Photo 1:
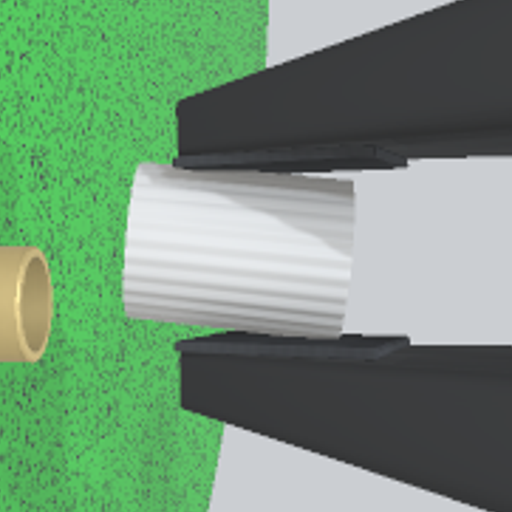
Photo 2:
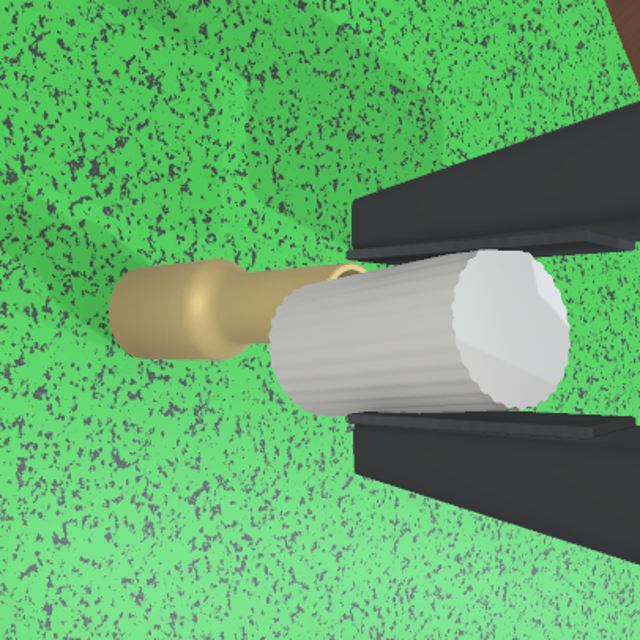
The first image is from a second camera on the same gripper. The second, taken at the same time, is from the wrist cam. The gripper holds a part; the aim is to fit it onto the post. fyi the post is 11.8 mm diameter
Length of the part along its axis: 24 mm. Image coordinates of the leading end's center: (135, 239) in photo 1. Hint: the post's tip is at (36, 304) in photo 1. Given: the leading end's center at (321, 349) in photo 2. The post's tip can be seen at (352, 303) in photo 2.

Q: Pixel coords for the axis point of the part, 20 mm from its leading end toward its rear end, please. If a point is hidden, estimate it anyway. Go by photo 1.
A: (309, 257)
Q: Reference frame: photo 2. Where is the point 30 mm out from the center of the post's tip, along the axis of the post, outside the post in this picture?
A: (596, 291)
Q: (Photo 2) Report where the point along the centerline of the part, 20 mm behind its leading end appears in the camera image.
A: (472, 331)
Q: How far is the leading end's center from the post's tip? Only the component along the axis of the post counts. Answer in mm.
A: 7.1 mm
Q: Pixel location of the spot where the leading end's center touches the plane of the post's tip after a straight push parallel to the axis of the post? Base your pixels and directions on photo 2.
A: (275, 349)
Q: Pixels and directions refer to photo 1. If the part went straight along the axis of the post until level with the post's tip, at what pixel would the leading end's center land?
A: (76, 240)
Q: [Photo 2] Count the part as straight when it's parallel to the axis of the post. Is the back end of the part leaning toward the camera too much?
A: Yes
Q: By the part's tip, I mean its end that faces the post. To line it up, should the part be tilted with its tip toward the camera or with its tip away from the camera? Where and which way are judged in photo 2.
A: Tilt it 5° with its tip toward the camera.
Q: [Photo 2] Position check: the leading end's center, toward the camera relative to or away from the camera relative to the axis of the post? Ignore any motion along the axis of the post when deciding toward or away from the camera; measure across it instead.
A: toward
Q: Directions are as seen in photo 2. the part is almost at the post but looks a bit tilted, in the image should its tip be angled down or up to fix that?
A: its tip should be angled up.
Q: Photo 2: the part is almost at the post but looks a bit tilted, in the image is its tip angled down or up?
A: its tip is angled down.
